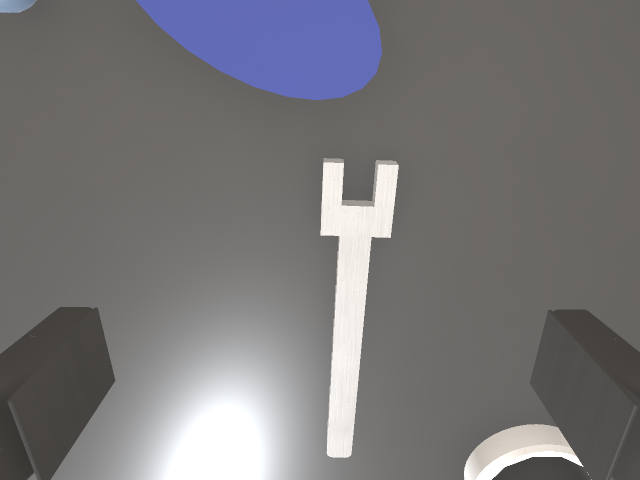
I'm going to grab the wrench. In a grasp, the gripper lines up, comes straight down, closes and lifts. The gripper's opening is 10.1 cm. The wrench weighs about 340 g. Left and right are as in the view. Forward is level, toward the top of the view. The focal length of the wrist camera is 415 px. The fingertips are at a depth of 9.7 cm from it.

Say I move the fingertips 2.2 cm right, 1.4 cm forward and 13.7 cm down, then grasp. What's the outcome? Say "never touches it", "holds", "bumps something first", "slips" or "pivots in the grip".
pivots in the grip
